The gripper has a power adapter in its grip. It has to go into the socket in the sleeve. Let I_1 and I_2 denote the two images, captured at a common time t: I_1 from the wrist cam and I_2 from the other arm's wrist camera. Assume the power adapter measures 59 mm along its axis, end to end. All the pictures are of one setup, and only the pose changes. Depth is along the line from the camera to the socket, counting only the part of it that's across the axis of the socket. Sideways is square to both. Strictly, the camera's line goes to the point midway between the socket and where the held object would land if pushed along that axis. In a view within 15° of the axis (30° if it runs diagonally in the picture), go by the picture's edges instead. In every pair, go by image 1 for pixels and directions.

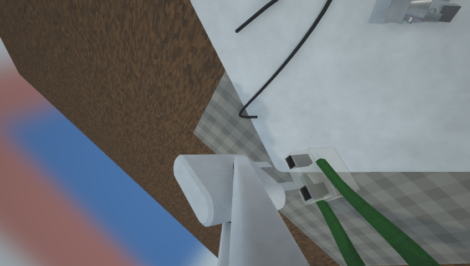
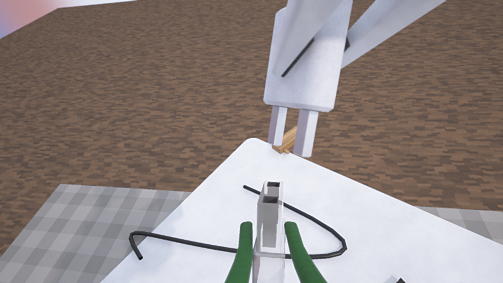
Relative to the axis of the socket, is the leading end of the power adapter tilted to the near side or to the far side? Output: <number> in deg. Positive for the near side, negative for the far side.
-7
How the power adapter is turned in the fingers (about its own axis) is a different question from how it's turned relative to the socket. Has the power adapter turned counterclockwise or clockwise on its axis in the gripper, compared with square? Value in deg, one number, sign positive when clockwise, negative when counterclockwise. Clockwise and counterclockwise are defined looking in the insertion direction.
0
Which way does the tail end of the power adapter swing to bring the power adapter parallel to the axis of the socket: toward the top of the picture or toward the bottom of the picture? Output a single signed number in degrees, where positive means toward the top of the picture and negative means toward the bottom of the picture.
-2

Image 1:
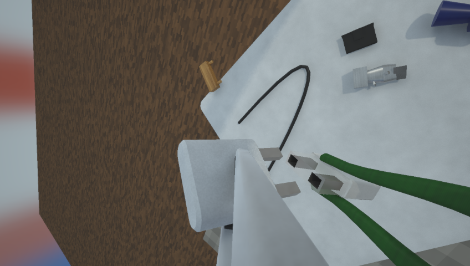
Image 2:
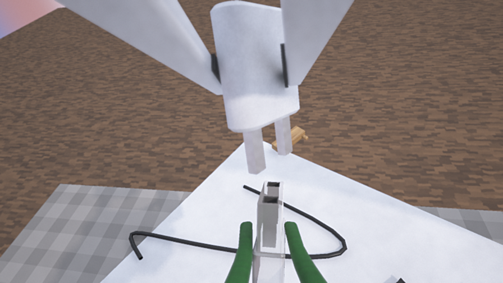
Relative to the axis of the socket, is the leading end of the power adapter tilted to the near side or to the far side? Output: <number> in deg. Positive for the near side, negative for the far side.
-5
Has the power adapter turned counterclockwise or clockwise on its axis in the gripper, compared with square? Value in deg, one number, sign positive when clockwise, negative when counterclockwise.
+29
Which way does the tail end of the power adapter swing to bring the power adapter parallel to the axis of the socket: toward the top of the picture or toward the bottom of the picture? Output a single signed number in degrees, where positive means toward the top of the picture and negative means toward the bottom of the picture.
+10

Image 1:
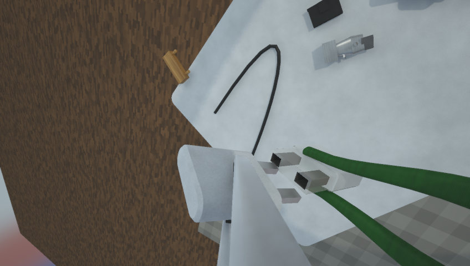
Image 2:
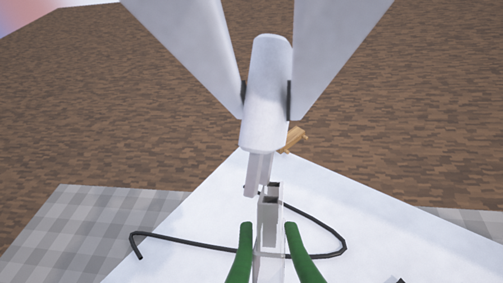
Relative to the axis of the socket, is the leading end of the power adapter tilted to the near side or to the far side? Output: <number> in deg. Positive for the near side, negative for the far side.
-3
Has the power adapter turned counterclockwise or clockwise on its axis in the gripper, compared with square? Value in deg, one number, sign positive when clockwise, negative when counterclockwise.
+9
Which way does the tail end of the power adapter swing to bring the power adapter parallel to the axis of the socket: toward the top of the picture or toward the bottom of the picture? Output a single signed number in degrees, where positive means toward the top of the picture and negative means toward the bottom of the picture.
-7

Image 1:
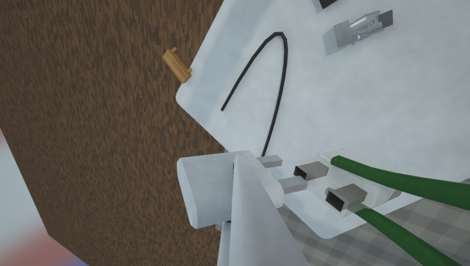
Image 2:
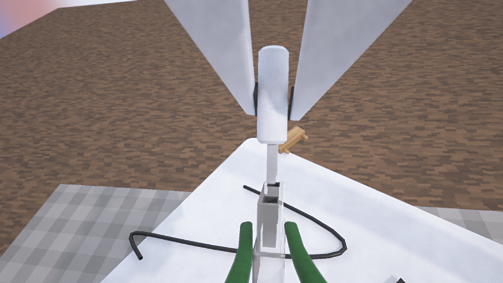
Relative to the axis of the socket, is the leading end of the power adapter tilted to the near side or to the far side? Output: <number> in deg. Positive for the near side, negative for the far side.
+4
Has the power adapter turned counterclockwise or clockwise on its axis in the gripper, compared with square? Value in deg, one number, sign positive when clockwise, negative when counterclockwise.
+1
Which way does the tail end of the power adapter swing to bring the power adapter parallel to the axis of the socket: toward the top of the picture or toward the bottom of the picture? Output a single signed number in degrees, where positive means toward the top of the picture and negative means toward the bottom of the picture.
-3
